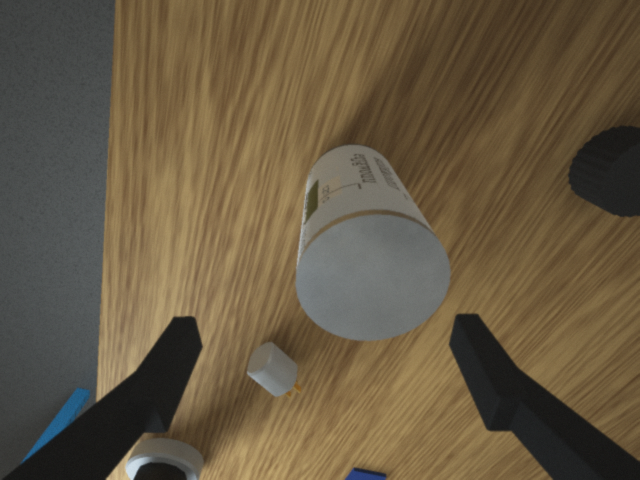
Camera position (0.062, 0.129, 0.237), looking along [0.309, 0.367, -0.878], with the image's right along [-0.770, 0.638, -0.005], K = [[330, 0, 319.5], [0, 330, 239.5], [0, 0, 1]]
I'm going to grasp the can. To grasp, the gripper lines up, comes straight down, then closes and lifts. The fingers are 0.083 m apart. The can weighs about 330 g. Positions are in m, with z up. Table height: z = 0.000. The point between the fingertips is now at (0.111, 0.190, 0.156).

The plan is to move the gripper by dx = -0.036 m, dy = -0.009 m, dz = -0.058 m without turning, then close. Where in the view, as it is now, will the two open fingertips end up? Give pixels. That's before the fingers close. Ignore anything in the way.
(279, 186) and (467, 183)

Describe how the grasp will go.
A finger catches its edge, and pushes it aside.

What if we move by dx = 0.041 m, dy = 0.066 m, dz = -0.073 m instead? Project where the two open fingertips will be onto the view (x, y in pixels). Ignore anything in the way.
(275, 338) and (405, 337)

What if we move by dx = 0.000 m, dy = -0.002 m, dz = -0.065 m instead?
(238, 235) and (404, 233)
